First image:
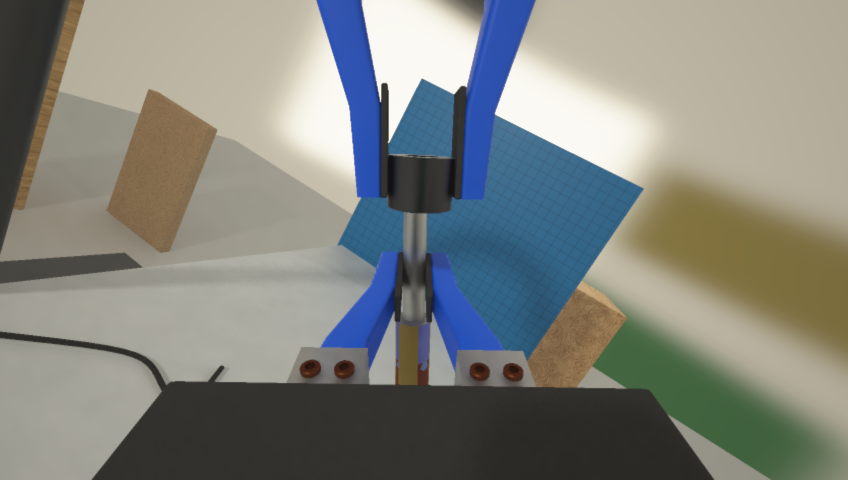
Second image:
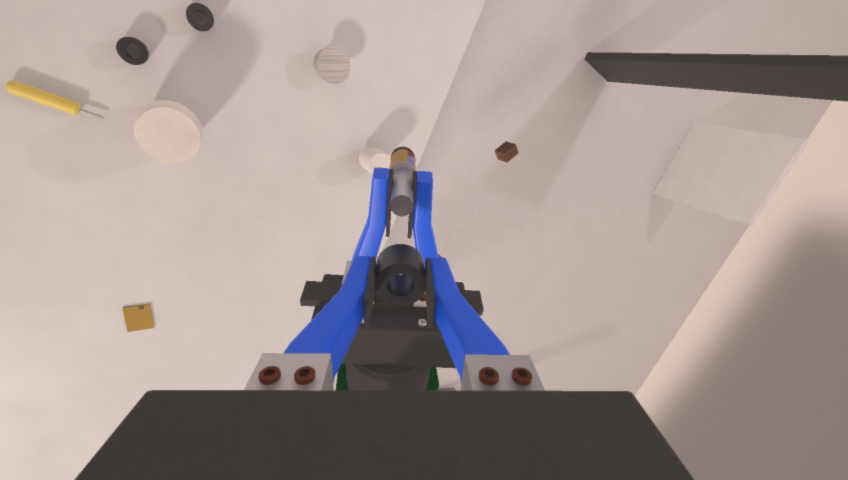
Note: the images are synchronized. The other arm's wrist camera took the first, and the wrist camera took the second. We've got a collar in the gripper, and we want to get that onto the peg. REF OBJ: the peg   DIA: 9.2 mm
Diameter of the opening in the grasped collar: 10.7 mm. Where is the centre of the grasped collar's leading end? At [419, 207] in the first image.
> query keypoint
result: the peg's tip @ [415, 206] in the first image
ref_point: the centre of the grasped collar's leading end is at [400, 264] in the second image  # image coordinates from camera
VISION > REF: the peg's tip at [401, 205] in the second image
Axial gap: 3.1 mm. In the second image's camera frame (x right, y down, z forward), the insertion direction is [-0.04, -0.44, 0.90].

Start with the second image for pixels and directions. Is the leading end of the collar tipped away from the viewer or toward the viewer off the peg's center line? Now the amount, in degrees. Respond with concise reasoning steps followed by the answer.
If it were straight, the collar would be seen about 29° from end-on
It's seen about 31° from end-on
Its rear end leans 31 - 29 = 2° away from the viewer, so its leading end points toward the viewer
Answer: toward, 2°
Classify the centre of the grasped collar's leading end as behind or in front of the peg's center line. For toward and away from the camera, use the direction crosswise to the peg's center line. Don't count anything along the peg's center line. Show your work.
The second image: leading end at [400, 264], peg at [401, 205]
The first image: leading end at [419, 207], peg at [415, 206]
Let g be the gap along the axis, d the offset away from the second image's camera, and s the offset to the right in the second image
s ≈ 0.0 mm
In the second image it looks 25.0 mm out along the axis: 0.34 g + 0.94 d = 25.0
In the first image it looks -0.2 mm out along the axis: 0.99 g - 0.13 d + 0.01 s = -0.2
Solving: g = 3.1 mm, d = 25.5 mm
Answer: behind
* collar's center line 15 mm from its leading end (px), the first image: [421, 159]
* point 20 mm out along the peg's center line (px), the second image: [401, 224]
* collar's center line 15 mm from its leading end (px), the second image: [400, 284]
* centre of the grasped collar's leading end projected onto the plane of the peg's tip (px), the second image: [400, 260]
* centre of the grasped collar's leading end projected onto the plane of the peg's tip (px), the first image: [418, 217]
